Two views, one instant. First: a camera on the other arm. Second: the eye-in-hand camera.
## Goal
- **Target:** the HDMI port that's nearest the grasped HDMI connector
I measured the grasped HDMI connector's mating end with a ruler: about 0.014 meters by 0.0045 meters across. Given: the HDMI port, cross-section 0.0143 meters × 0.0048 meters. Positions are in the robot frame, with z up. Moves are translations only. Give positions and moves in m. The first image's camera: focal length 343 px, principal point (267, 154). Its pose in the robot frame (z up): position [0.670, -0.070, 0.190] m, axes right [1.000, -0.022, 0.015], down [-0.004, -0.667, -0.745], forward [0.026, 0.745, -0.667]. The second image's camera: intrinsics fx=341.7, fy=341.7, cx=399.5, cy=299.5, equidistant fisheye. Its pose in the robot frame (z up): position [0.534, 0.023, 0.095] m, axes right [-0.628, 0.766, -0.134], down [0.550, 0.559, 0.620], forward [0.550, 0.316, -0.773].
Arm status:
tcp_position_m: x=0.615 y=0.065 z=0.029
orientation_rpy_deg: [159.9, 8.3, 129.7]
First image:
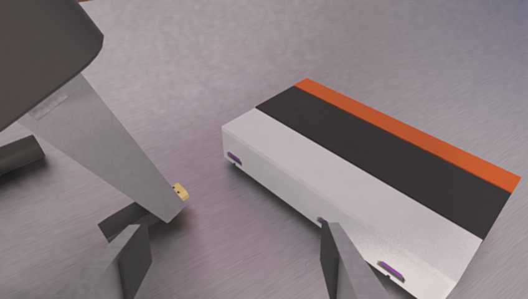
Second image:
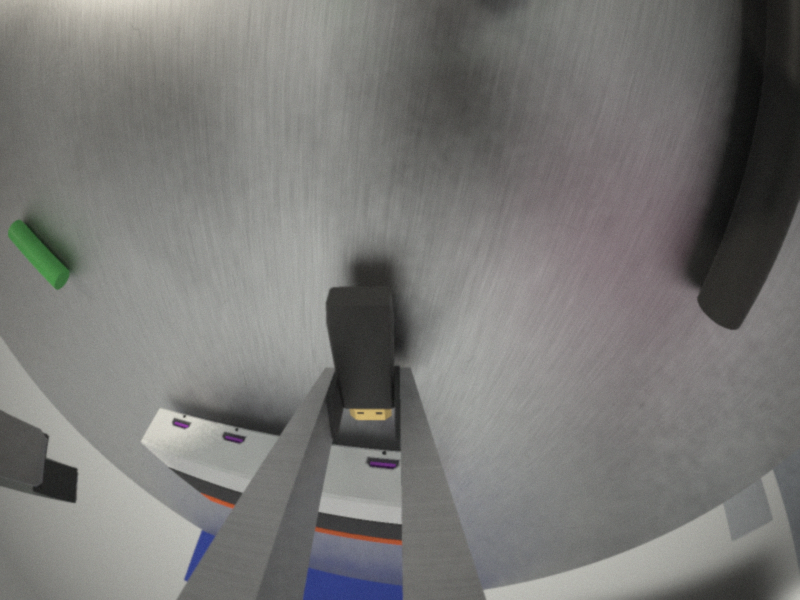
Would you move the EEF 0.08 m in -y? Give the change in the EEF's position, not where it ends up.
x=0.000 y=-0.080 z=0.000
